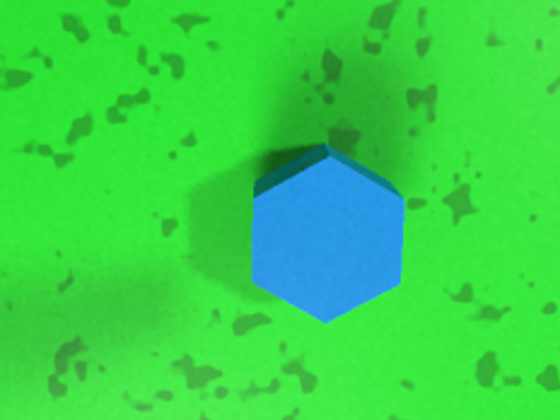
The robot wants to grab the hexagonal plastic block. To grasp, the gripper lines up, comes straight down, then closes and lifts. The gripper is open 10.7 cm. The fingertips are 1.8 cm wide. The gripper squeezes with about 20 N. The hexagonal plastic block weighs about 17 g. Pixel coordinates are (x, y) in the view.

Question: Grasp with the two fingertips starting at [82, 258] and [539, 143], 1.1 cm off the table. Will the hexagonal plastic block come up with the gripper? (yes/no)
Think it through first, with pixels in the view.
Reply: Way in: clear.
The fingers overlap it by 0.9 cm from their tips.
Width at the pads: 3.4 cm
Once gripped, the pads press on it about 5° from head-on.
Weight: about 17 g
Center of mass: [324, 230], 0.8 cm horizontally from the middle of where it's gripped
The pads can hold that.
Answer: yes
